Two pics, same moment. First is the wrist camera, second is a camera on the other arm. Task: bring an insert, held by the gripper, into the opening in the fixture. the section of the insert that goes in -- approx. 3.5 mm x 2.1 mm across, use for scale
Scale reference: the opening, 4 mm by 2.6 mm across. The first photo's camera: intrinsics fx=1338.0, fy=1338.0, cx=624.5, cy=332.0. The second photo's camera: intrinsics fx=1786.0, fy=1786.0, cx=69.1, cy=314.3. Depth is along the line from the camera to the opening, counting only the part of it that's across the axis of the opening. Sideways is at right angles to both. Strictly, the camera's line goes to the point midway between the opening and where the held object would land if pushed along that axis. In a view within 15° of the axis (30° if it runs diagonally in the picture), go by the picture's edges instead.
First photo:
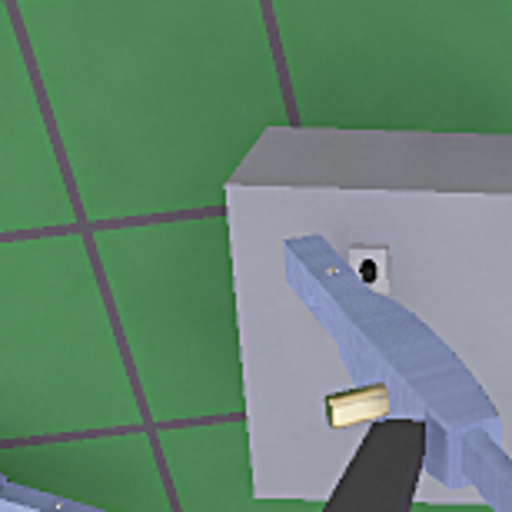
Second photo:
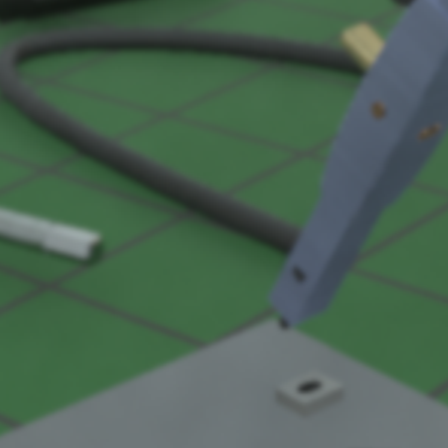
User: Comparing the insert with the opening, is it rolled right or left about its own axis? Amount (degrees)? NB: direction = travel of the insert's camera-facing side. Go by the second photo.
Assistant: Can't tell exactly from this view: somewhere between 18 degrees left and 15 degrees right. I'd look again from closer, or from another side.
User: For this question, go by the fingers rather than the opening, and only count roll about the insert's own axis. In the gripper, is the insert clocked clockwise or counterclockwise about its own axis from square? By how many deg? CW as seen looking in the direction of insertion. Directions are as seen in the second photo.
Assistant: Hard to tell from this view: somewhere between 16 degrees clockwise and 16 degrees counterclockwise. I'd look again from closer, or from another side.
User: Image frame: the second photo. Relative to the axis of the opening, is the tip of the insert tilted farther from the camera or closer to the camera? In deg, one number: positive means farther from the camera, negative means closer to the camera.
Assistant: 24
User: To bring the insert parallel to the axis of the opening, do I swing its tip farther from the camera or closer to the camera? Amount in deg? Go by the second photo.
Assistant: 24 degrees closer
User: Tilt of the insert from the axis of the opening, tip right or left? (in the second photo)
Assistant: Left
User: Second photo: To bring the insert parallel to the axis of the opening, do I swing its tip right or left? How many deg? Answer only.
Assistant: 19 degrees right
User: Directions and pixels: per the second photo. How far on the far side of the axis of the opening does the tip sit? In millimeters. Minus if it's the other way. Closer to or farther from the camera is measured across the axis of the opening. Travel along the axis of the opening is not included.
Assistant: 11.0
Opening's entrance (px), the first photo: (368, 271)
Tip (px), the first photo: (291, 245)
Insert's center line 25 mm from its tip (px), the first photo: (354, 317)
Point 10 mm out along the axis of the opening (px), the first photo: (357, 300)
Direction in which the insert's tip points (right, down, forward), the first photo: [-0.51, -0.42, 0.75]
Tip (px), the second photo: (285, 325)
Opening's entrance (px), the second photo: (309, 386)
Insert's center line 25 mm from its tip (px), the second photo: (349, 209)
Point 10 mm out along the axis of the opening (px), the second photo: (309, 319)
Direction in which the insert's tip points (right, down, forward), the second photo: [-0.23, 0.59, 0.78]
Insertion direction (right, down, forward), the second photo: [0.06, 0.88, 0.46]
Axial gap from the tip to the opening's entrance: 3.3 mm
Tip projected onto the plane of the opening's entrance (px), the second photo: (285, 346)
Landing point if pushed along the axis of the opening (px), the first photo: (296, 236)
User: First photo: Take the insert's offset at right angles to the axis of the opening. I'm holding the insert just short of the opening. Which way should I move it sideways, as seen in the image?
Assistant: Right.
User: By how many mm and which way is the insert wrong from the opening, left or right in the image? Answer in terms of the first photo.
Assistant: 11.4 mm left
